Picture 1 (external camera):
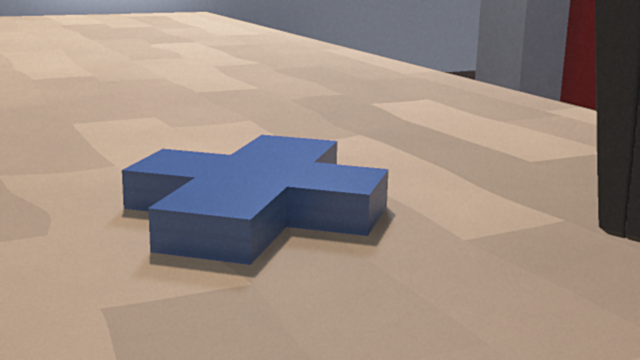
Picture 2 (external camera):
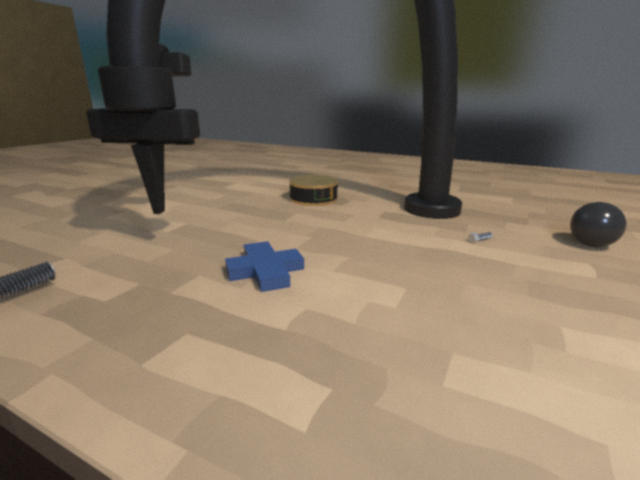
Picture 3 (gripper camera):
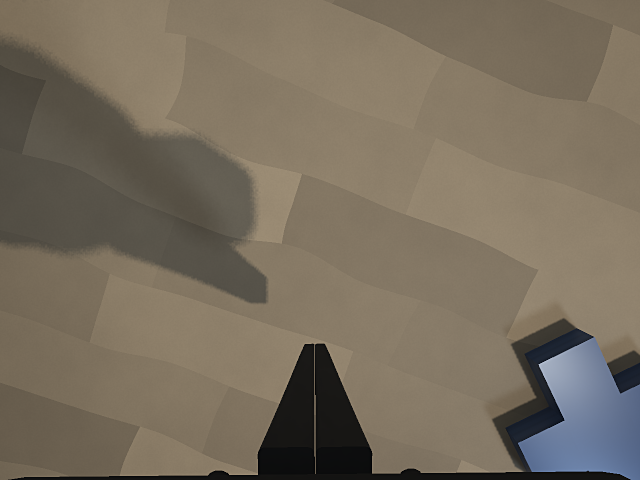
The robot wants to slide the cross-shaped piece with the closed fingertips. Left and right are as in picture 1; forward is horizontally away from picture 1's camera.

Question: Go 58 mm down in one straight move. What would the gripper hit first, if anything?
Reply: The table
